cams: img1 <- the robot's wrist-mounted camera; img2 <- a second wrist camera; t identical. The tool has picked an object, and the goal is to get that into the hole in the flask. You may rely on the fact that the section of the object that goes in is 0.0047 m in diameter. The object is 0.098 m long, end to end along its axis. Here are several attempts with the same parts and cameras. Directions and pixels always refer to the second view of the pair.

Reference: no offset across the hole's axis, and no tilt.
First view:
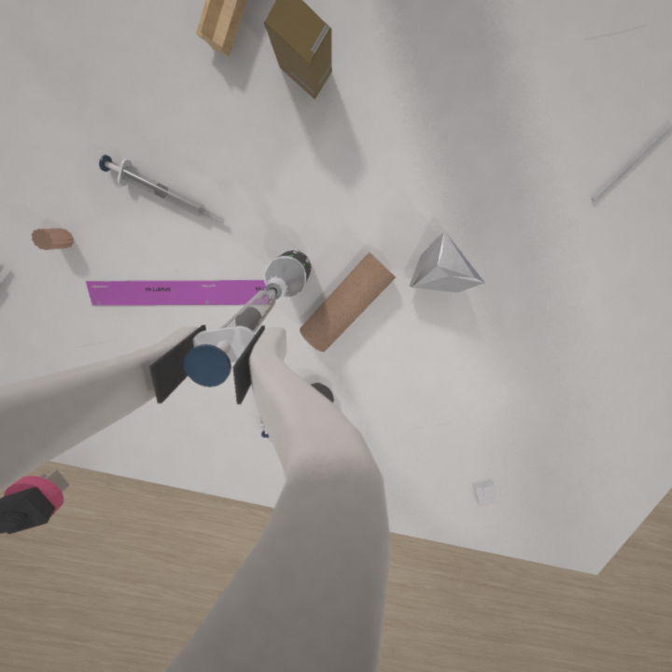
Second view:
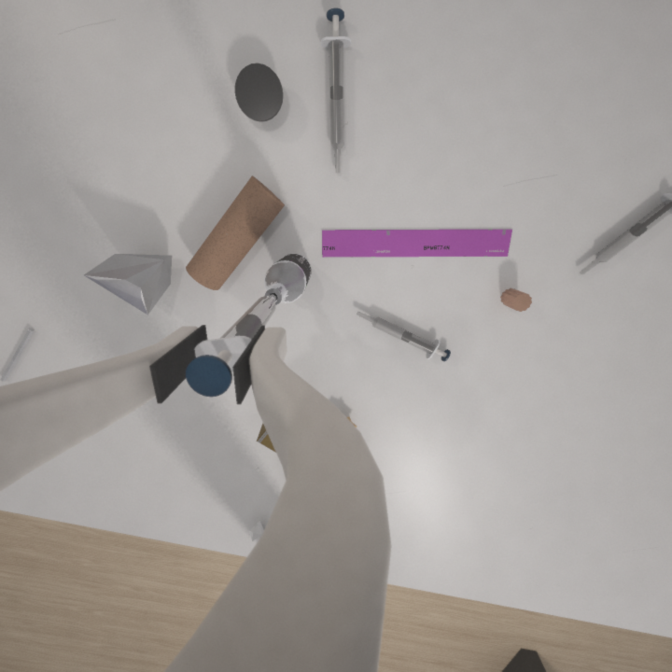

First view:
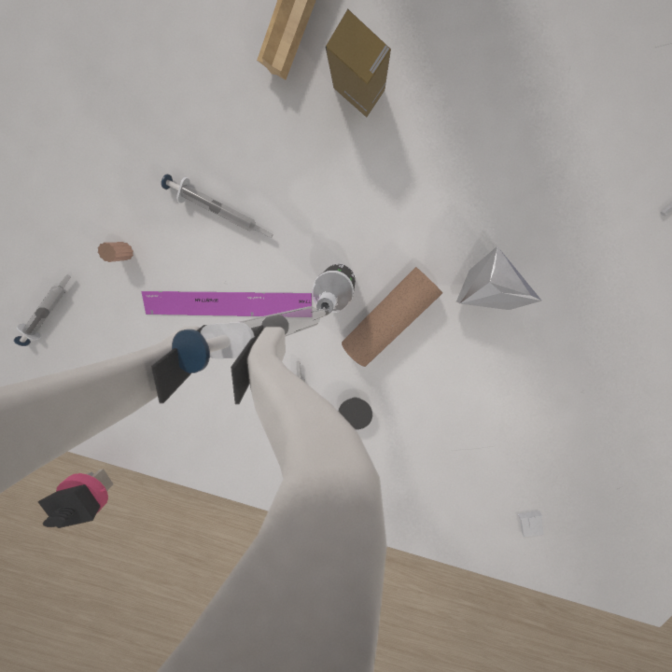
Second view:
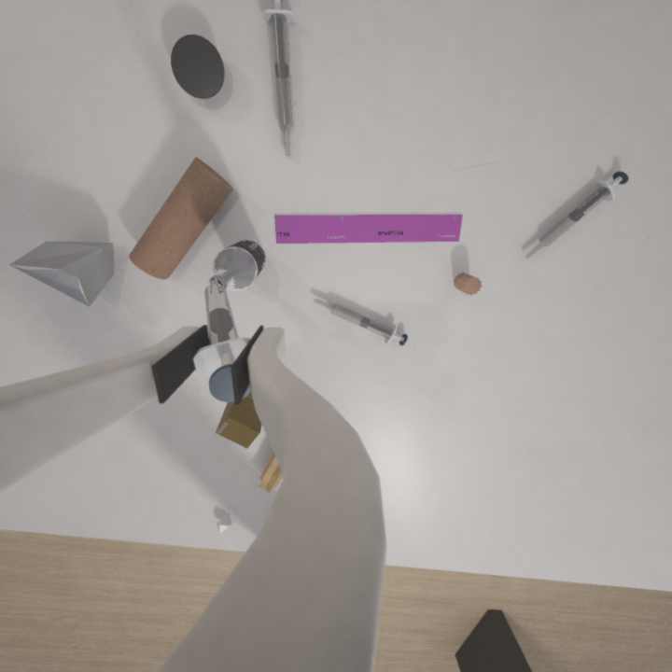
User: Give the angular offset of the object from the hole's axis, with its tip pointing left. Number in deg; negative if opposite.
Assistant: 17

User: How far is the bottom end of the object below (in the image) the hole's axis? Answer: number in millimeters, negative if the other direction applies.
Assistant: -2.5

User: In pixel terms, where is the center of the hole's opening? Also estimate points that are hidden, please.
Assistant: (217, 284)

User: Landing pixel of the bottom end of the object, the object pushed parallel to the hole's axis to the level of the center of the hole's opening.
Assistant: (215, 280)

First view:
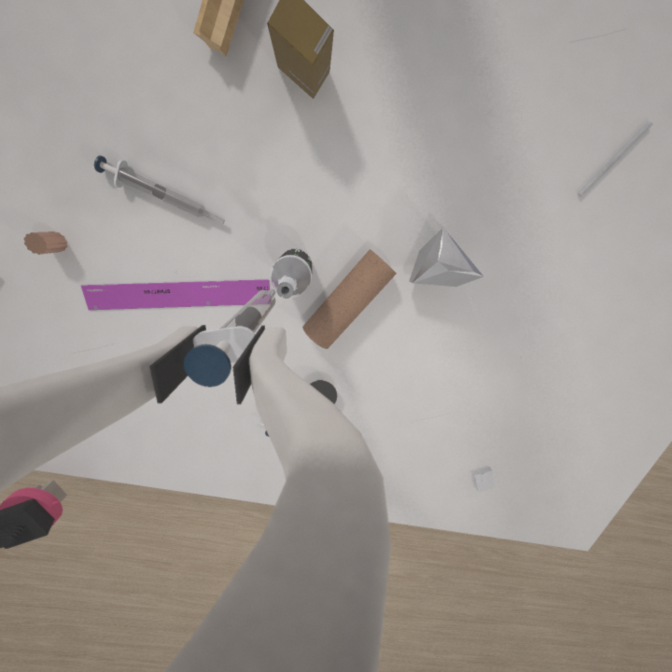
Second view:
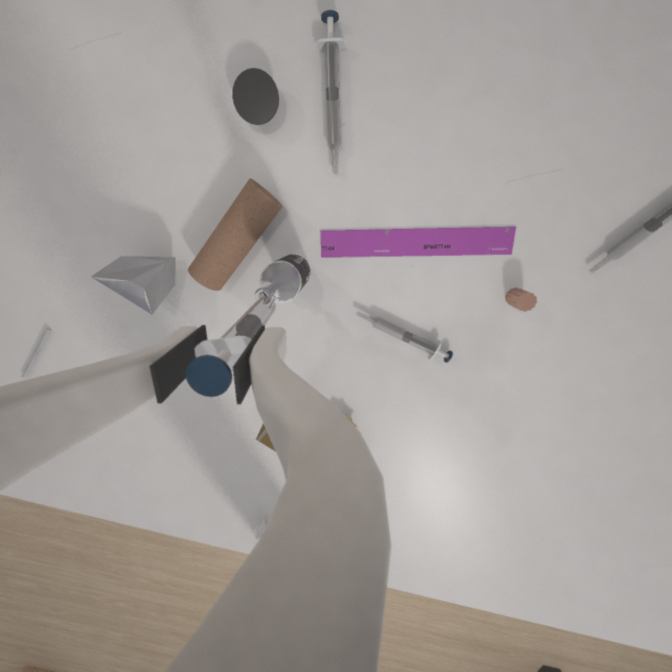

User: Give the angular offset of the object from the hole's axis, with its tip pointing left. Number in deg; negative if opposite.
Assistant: 3

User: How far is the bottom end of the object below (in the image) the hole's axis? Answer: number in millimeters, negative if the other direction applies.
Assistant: -0.1

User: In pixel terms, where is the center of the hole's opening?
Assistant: (262, 296)

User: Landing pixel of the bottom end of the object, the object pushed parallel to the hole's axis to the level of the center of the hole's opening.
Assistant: (274, 296)
